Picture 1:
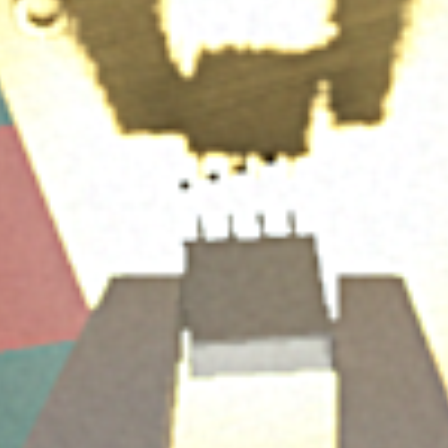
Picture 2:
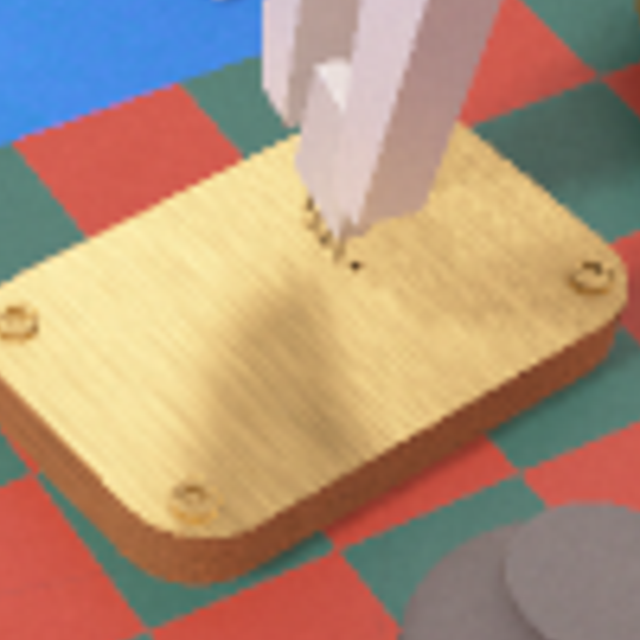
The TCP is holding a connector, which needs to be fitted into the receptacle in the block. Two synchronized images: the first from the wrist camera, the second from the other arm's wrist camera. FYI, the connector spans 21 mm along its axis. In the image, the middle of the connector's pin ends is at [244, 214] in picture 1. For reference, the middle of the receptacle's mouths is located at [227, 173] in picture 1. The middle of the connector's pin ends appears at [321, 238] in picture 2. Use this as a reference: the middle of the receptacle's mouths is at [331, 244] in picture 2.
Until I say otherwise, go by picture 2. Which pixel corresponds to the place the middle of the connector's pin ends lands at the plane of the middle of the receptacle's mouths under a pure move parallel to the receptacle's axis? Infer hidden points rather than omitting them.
[317, 258]
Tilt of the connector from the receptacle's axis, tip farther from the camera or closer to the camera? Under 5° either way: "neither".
neither
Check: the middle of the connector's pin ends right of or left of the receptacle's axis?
left
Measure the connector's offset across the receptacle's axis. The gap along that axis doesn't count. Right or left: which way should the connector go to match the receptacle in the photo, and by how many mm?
Right, 1.2 mm
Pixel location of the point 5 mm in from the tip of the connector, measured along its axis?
[328, 206]
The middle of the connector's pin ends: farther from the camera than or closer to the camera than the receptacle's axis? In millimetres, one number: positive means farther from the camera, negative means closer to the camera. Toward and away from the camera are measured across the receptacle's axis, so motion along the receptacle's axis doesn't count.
-2.4
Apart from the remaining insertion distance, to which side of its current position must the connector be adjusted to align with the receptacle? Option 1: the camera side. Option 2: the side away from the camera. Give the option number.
2
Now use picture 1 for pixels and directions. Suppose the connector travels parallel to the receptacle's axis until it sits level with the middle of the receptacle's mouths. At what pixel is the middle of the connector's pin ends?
[244, 196]
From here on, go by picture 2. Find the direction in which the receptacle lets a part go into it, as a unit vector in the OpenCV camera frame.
[-0.02, 0.68, 0.73]
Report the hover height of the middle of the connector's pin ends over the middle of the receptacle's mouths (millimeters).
3.1 mm
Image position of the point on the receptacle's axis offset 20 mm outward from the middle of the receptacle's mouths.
[358, 108]
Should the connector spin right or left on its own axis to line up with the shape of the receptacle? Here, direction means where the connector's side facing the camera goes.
right
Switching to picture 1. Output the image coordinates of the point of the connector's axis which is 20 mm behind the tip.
[260, 349]
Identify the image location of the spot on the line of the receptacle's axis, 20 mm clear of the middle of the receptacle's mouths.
[227, 301]
